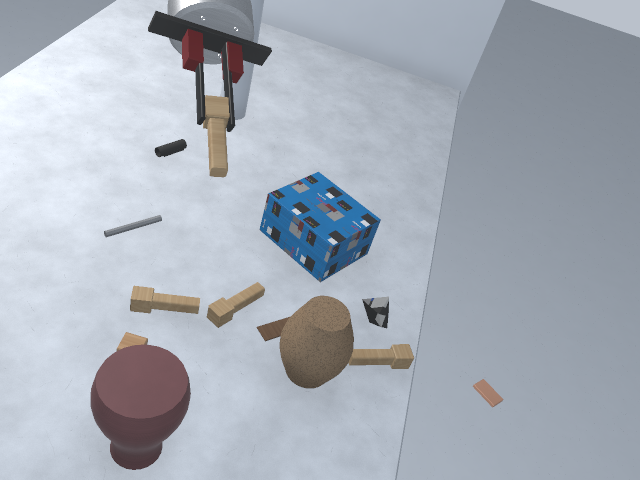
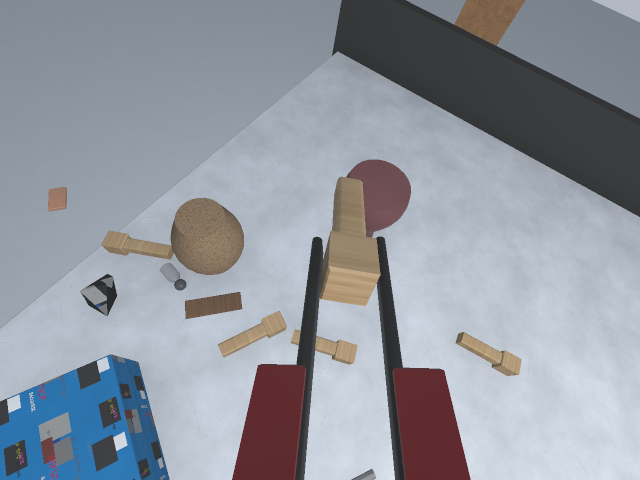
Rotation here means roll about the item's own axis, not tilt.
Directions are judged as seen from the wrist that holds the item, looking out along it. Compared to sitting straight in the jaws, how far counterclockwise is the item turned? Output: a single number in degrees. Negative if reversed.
-14
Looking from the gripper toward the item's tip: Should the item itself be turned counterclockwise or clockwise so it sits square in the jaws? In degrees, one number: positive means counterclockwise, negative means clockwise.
+14
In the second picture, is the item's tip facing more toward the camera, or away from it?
away
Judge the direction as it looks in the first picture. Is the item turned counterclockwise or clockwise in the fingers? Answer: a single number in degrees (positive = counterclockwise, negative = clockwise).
+14
